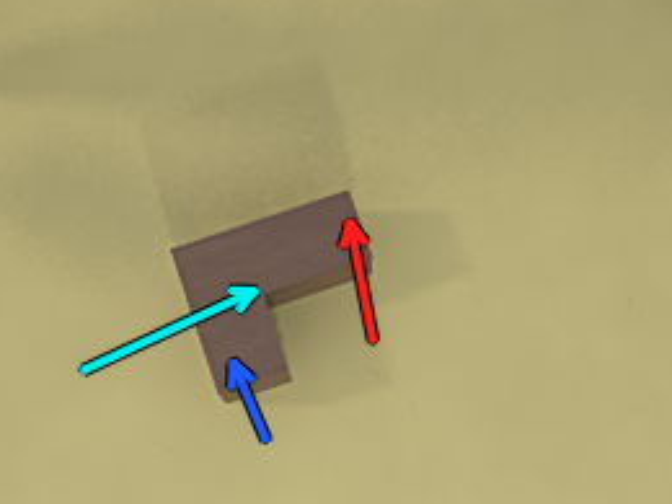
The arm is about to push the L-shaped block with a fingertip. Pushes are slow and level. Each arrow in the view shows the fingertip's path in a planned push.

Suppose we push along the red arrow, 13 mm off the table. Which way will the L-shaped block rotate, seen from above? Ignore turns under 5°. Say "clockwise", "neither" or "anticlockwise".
anticlockwise
